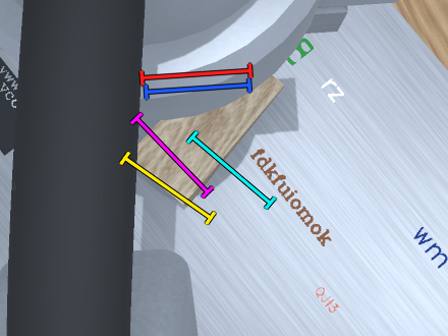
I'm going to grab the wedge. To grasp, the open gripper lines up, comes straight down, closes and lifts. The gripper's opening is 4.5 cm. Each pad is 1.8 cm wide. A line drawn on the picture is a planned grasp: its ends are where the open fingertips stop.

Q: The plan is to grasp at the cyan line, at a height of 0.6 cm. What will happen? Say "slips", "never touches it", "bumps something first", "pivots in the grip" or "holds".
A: bumps something first
